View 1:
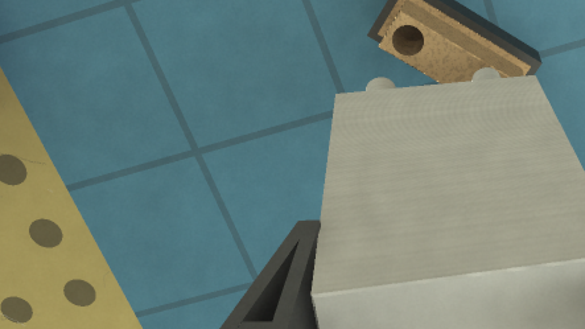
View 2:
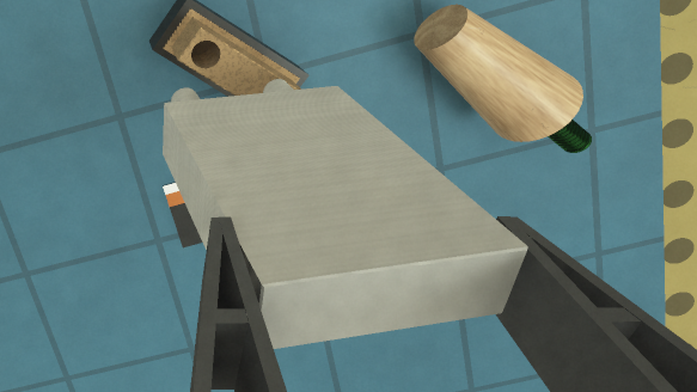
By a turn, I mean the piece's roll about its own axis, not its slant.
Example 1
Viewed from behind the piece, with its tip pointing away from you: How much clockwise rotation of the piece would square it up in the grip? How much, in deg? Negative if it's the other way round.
2
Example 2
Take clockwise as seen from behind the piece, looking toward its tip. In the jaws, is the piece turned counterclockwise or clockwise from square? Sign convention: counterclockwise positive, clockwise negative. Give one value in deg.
2
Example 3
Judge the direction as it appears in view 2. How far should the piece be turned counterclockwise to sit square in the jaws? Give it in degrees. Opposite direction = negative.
-2
